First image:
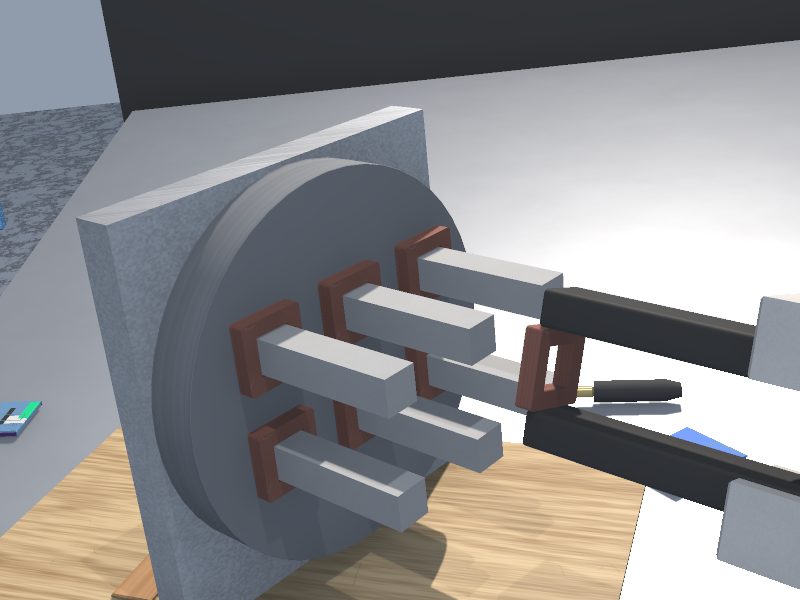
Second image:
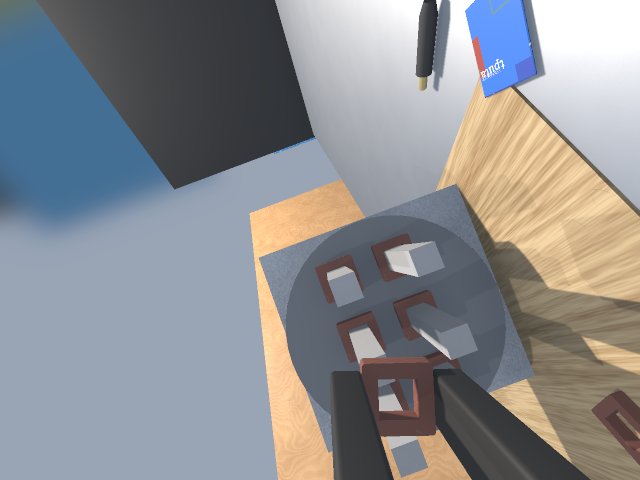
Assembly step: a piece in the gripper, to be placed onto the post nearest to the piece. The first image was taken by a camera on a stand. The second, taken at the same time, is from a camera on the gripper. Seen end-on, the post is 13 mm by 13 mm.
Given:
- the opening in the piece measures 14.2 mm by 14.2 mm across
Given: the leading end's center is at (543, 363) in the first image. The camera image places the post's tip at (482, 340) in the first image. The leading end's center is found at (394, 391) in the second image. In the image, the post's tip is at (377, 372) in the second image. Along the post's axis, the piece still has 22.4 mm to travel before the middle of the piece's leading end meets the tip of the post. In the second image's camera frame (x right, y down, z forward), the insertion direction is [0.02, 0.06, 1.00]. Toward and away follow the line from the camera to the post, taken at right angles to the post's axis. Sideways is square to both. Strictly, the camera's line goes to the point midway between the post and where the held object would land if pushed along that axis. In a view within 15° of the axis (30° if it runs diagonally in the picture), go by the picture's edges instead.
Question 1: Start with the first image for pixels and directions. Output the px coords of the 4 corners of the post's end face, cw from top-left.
(469, 329), (493, 314), (496, 350), (472, 366)
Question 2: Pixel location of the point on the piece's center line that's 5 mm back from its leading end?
(556, 366)
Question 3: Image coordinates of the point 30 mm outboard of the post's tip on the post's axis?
(561, 361)
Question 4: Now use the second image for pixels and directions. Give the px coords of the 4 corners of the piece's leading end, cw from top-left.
(359, 357), (426, 356), (429, 425), (362, 426)
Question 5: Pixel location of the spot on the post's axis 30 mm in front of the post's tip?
(392, 407)
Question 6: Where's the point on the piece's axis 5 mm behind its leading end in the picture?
(397, 397)
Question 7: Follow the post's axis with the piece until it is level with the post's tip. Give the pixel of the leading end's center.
(382, 368)
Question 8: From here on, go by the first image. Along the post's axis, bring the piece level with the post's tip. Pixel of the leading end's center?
(485, 347)
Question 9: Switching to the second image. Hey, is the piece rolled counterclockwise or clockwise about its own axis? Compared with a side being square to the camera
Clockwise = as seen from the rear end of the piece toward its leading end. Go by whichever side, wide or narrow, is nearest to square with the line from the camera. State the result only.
clockwise
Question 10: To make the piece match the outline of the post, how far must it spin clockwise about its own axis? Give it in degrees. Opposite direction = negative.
-19
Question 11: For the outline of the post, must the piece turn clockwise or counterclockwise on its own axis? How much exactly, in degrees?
counterclockwise, 19°
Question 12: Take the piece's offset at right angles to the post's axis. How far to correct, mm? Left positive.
3.0 mm
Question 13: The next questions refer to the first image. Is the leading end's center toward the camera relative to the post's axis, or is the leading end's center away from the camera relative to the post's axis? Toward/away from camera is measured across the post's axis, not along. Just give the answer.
away
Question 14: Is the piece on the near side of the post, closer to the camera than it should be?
No
